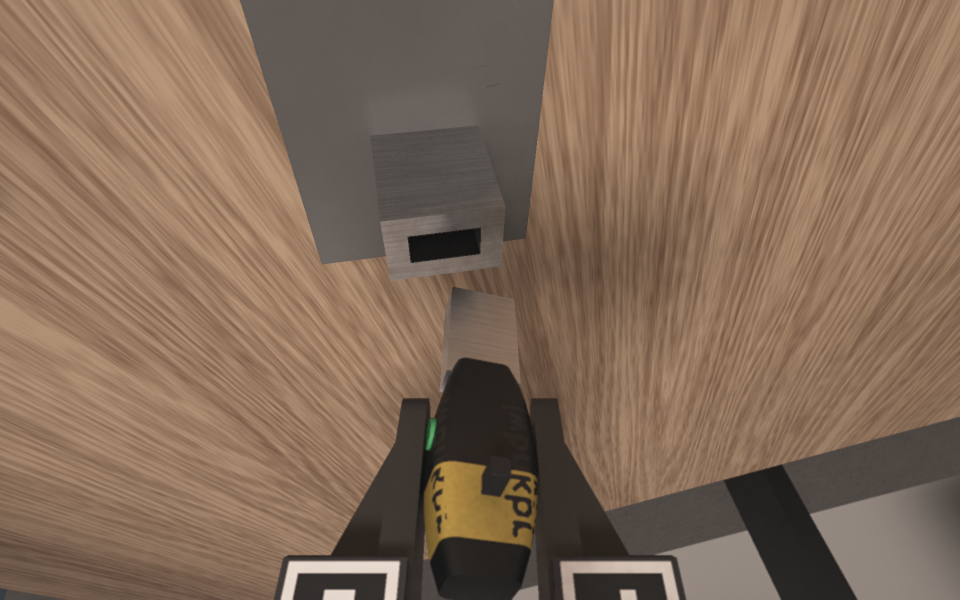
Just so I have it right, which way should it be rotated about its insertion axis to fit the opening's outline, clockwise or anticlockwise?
Anticlockwise
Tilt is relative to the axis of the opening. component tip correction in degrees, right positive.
-9.4
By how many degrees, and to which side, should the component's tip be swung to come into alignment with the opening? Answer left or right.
9.4 degrees, left
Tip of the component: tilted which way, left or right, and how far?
9.4° to the right
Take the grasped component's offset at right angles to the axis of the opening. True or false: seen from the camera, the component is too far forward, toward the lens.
False
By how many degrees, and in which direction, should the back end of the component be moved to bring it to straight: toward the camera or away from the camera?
12.1°, away from the camera
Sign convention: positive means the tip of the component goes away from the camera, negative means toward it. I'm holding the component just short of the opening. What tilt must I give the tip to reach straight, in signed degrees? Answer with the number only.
-12.1
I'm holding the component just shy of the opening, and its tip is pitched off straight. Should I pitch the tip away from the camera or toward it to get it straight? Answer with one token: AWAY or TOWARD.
TOWARD
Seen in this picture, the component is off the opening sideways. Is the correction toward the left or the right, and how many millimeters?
Toward the left, 4.7 mm
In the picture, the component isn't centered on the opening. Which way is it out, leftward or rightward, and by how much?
Rightward, 4.7 mm
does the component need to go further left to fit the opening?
yes
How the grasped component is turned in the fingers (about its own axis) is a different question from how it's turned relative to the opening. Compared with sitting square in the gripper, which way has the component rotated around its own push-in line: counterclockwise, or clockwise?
It has rotated clockwise, by 15.0 degrees.
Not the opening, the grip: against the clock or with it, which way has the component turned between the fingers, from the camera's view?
with
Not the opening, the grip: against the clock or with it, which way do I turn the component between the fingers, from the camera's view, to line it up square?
against
